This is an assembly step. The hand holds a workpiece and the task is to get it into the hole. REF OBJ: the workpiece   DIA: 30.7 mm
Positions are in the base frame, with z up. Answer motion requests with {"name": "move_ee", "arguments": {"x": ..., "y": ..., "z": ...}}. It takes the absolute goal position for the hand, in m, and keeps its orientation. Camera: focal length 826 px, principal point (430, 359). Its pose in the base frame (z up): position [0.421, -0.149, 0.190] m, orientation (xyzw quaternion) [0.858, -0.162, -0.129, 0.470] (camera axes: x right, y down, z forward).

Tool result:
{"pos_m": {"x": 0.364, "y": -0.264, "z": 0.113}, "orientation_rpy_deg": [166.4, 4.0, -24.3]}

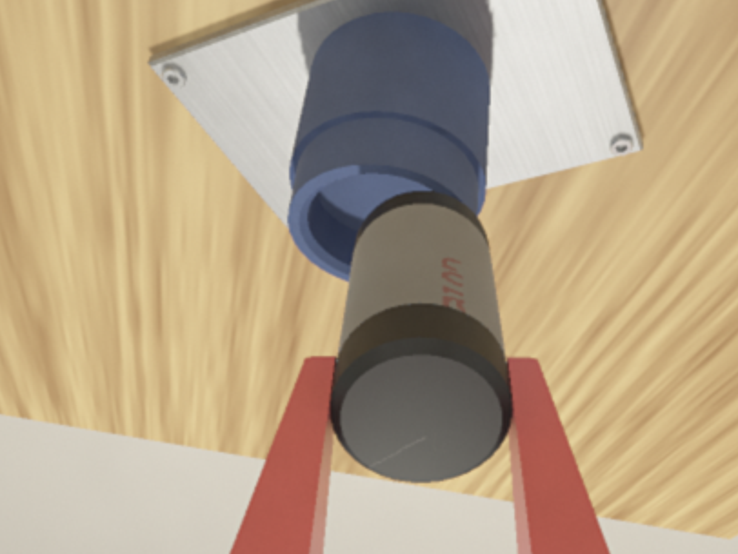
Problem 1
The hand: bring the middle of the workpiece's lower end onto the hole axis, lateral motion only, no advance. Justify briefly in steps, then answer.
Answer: Now at {"x": 0.364, "y": -0.264, "z": 0.113}
Move by {"x": -0.014, "y": -0.004, "z": 0.000}
x: 0.364 - 0.014 = 0.350
y: -0.264 - 0.004 = -0.268
z: 0.113 + 0.000 = 0.113
So: {"name": "move_ee", "arguments": {"x": 0.350, "y": -0.268, "z": 0.113}}
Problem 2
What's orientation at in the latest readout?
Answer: [166.4, 4.0, -24.3]
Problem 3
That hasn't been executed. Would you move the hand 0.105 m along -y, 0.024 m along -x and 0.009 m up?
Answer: {"name": "move_ee", "arguments": {"x": 0.340, "y": -0.369, "z": 0.122}}
